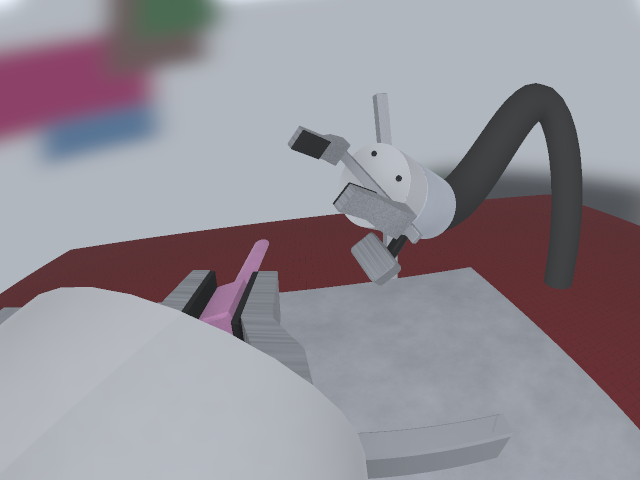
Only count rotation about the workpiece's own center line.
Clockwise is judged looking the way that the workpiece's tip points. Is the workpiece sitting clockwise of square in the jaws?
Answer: no
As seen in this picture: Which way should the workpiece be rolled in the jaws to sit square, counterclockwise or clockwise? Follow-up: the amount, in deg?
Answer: clockwise, 20°
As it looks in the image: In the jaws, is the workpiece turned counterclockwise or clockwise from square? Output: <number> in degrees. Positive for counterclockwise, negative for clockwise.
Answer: +20
